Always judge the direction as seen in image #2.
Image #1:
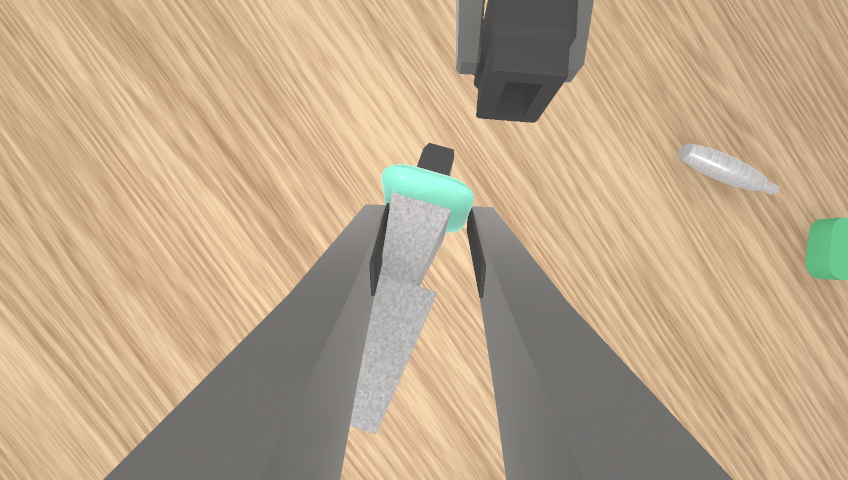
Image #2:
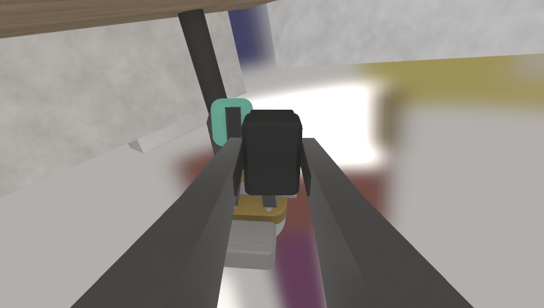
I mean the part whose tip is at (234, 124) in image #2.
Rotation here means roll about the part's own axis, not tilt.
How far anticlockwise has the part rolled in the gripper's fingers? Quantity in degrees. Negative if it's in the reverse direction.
2
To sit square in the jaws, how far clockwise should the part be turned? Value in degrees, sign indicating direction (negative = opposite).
2
